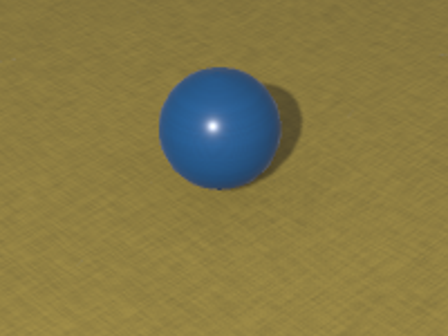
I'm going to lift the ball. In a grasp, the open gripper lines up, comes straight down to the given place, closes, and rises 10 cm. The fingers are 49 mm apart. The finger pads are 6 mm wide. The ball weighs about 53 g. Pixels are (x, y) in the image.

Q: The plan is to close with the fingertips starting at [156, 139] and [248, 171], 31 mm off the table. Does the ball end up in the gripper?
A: No.
